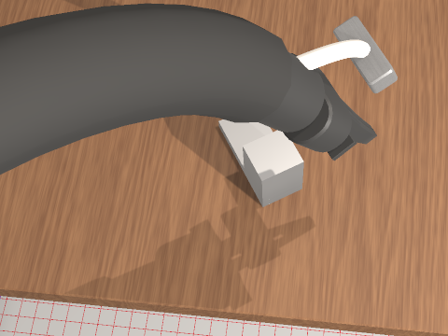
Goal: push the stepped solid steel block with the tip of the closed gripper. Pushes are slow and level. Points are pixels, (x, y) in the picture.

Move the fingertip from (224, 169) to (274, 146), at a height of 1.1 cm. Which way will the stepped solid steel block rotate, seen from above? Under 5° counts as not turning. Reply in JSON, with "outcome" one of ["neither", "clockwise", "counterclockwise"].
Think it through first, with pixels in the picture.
In the picture, it goes mostly right.
The center of mass is at (268, 161). Projected to the push's height, it's at (268, 168).
The push's line passes above the center of mass.
Pushing right, above the center of mass, turns it clockwise.
Answer: {"outcome": "clockwise"}
